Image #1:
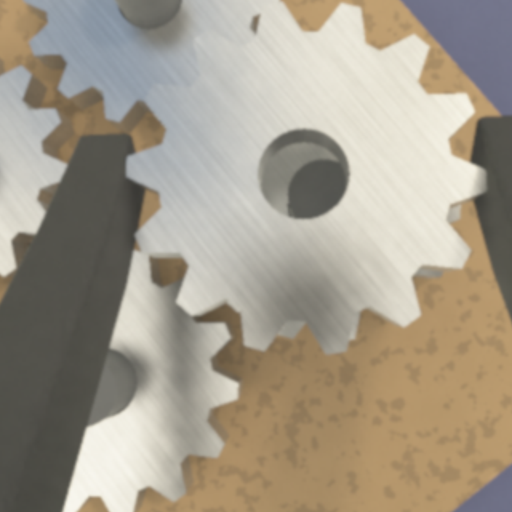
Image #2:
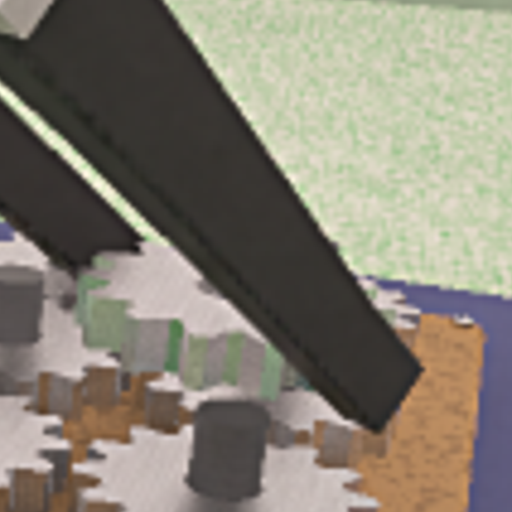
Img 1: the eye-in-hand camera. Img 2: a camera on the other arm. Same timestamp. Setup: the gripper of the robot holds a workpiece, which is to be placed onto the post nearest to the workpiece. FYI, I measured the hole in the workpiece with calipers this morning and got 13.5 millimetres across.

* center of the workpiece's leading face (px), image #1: (303, 184)
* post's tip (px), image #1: (323, 194)
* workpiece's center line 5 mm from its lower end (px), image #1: (303, 178)
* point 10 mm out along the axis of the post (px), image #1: (325, 185)
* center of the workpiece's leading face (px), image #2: (228, 339)
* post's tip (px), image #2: (233, 412)
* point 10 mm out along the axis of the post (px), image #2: (241, 357)
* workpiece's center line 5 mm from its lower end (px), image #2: (232, 311)
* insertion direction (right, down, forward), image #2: [-0.05, 0.92, 0.39]
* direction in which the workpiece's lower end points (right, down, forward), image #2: [-0.06, 0.92, 0.39]
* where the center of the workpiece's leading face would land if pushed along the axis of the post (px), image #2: (219, 405)
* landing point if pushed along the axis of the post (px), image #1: (303, 195)
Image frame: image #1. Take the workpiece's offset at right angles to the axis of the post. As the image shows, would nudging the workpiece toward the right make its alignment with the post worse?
No
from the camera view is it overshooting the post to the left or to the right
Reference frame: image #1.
to the left
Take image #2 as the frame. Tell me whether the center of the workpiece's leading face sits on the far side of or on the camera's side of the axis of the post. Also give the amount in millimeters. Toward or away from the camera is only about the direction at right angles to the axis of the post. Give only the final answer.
far side, 2.4 mm
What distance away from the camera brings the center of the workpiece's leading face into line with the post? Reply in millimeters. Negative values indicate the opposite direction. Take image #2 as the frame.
-2.4
